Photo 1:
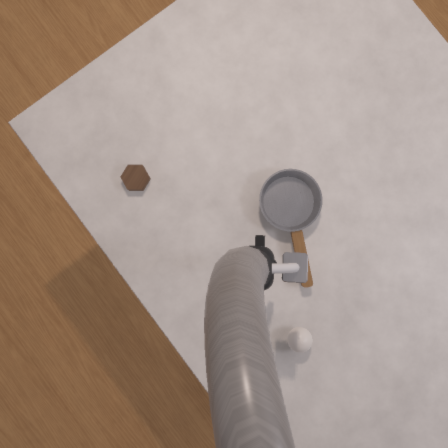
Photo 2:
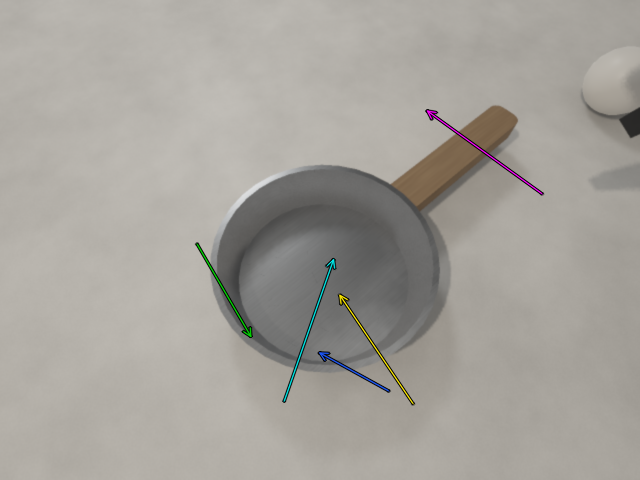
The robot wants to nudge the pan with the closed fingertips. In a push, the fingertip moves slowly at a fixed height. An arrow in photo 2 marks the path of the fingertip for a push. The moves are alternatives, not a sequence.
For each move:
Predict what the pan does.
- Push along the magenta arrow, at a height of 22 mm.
It slides, and turns counterclockwise by about 25° (seen from above).
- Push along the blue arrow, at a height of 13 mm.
It slides, and turns clockwise by about 15° (seen from above).
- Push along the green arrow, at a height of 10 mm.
It slides, and turns counterclockwise by about 35° (seen from above).
